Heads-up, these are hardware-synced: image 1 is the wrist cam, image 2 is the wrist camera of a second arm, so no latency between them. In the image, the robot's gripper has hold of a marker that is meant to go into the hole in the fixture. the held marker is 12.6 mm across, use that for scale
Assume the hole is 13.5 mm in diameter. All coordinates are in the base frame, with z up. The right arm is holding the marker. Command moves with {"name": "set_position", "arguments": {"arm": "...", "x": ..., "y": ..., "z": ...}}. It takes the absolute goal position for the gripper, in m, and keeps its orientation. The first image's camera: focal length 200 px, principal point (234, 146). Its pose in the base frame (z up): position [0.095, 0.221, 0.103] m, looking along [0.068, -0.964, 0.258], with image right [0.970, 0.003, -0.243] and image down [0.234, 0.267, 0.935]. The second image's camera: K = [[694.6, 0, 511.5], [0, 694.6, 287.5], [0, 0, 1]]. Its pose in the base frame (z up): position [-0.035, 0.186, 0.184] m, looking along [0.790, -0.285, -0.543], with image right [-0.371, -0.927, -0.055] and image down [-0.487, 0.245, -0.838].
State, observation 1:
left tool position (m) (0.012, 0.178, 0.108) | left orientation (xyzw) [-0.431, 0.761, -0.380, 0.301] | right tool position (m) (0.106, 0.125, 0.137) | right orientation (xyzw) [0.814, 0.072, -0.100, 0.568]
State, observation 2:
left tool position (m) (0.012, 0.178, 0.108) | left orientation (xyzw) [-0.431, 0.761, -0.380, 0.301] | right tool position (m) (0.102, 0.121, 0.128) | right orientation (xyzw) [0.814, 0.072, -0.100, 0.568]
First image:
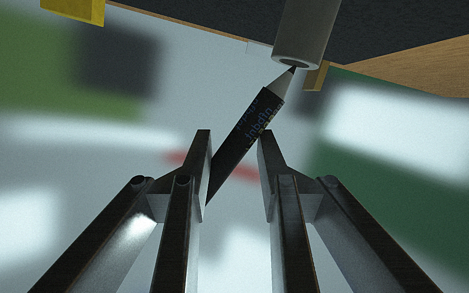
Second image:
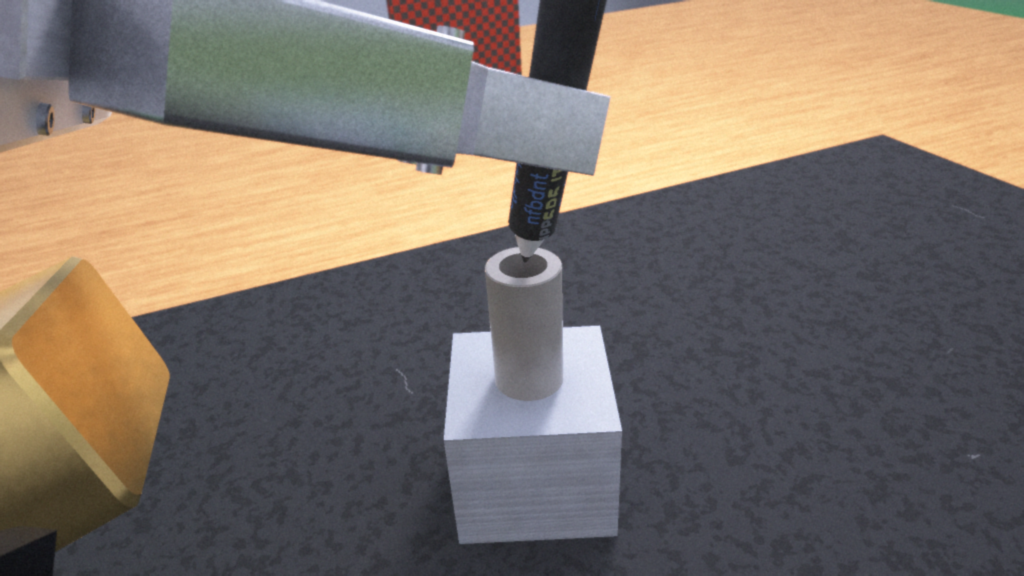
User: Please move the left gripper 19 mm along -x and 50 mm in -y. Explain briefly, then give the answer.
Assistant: Now at (0.012, 0.178, 0.108)
Move by (-0.019, -0.050, 0.000)
x: 0.012 - 0.019 = -0.007
y: 0.178 - 0.050 = 0.128
z: 0.108 + 0.000 = 0.108
So: {"name": "set_position", "arguments": {"arm": "left", "x": -0.007, "y": 0.128, "z": 0.108}}

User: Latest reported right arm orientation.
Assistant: [0.814, 0.072, -0.100, 0.568]
